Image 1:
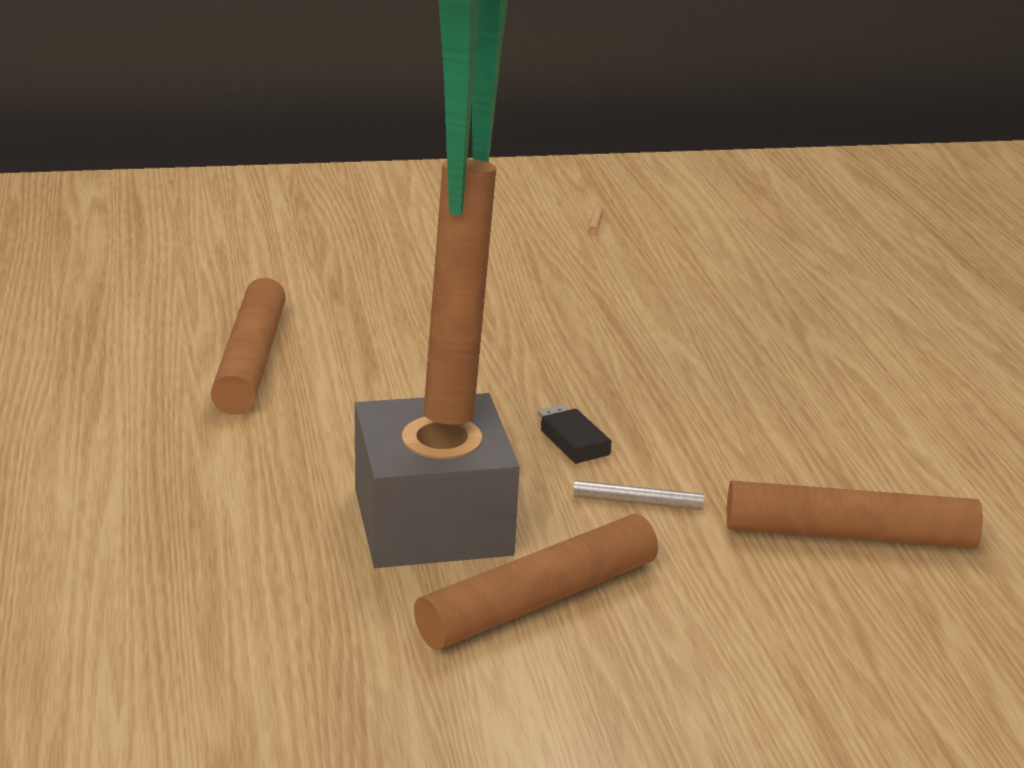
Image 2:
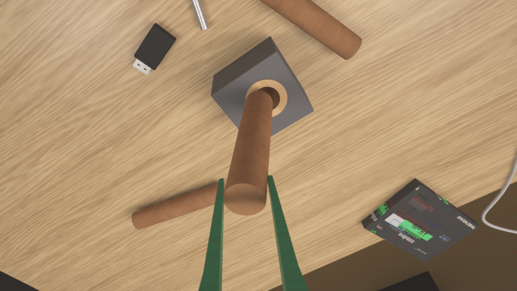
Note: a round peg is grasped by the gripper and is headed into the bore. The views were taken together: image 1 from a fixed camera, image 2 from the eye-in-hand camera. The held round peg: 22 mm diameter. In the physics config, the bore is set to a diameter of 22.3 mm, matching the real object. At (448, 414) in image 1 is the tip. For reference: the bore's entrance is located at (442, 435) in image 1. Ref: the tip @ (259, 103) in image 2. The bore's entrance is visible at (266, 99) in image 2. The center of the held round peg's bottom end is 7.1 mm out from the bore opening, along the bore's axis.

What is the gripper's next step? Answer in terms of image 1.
Tilt the round peg's rear end 3° left and 7° towards the camera, pivoting on its tip. Shift the round peg 3 mm left and 6 mm towards the camera. Then push it straight in.

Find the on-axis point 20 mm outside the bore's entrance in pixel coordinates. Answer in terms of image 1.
(443, 395)

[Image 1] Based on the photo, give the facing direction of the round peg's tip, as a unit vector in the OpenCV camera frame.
[-0.09, 0.92, 0.37]

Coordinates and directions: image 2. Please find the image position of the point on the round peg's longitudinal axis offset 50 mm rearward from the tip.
(254, 136)

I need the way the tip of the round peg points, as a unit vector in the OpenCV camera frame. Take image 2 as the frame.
[0.07, -0.55, 0.83]

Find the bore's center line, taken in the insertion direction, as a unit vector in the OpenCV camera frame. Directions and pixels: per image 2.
[-0.07, -0.55, 0.83]

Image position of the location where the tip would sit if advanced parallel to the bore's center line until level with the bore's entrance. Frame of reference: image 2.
(258, 99)

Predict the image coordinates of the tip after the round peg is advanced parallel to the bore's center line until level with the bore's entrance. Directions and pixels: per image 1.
(448, 428)
